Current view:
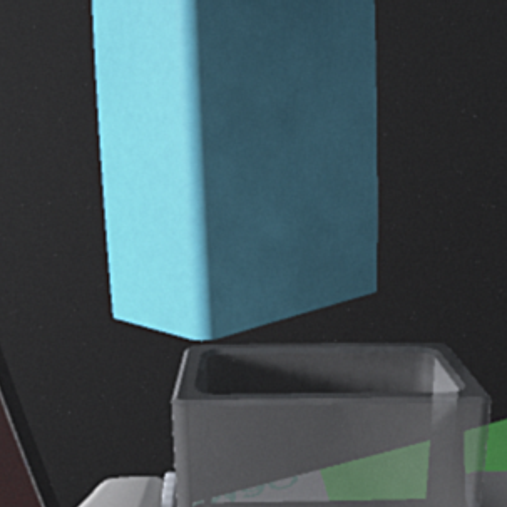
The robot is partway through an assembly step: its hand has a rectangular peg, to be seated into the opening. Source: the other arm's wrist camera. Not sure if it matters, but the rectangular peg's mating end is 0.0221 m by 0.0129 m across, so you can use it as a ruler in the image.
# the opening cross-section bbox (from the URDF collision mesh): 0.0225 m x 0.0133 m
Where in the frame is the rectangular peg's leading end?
(249, 301)
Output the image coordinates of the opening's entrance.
(326, 367)
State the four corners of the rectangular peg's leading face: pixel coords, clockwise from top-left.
(106, 315), (283, 271), (383, 289), (204, 342)
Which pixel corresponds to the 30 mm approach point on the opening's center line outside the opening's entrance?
(327, 31)
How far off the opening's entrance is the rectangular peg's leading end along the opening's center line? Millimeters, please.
6.2 mm
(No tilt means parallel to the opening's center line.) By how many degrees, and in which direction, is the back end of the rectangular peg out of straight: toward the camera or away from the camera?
2°, toward the camera
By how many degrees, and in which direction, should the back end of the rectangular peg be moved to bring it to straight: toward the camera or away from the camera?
2°, away from the camera
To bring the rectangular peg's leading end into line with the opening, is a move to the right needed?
yes
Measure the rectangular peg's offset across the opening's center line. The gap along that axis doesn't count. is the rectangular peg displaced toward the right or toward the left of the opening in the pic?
toward the left
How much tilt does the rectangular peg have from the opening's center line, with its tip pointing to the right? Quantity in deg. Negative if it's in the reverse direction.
+1
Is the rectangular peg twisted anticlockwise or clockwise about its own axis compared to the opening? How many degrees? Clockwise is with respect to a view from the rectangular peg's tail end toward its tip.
44° anticlockwise
